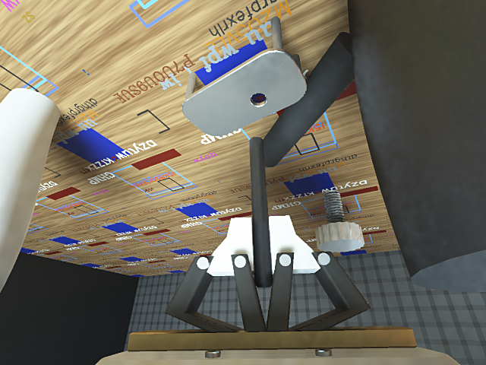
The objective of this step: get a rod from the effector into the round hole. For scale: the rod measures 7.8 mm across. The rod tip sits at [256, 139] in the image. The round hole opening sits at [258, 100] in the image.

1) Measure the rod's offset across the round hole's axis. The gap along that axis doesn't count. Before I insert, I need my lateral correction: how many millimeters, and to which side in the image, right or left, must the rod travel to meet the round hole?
1.6 mm, right
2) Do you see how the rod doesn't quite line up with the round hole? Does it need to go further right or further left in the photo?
It needs to go further right.
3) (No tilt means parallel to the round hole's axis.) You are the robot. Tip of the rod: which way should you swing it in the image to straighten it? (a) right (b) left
a
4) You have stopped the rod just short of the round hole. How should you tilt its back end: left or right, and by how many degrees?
Left, 2°
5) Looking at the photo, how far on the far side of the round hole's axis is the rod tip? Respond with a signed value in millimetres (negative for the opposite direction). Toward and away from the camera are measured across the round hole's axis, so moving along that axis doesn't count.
8.4
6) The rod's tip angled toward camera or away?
toward
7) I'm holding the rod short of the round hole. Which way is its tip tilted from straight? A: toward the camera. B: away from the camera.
A
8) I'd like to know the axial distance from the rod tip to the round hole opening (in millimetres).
21.6
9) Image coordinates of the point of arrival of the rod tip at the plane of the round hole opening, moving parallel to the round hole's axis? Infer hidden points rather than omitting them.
[255, 111]
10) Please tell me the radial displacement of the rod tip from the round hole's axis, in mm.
8.5
